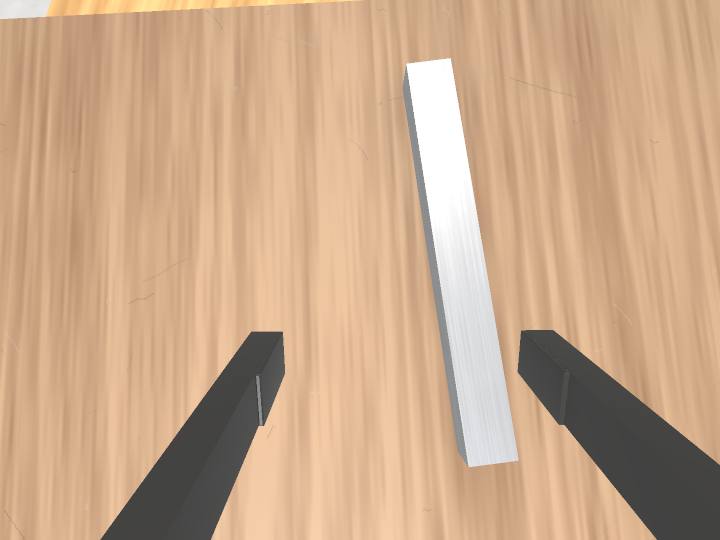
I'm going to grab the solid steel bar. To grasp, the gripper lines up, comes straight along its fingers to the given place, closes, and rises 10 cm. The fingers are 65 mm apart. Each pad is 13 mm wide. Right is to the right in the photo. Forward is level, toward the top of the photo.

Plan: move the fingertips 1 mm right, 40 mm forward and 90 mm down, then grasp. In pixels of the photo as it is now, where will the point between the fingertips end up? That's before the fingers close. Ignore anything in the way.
[386, 258]

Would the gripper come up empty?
Yes

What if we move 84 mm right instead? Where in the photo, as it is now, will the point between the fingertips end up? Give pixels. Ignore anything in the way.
[708, 352]

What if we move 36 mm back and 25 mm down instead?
[395, 457]
